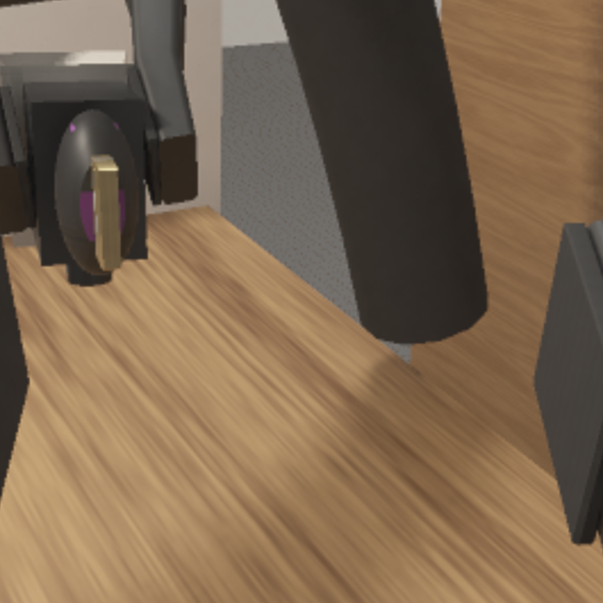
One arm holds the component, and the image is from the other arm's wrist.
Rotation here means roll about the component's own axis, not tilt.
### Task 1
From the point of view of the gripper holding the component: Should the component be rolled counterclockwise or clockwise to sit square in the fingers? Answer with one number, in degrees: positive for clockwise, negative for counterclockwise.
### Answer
8
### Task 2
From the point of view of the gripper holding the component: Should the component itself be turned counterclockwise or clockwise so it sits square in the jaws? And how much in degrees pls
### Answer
8 degrees clockwise
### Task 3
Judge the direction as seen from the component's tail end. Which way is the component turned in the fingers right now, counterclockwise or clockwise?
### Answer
counterclockwise
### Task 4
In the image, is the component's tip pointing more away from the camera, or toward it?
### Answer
toward
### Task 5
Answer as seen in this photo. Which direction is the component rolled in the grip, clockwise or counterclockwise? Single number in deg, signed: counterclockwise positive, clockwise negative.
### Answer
-8
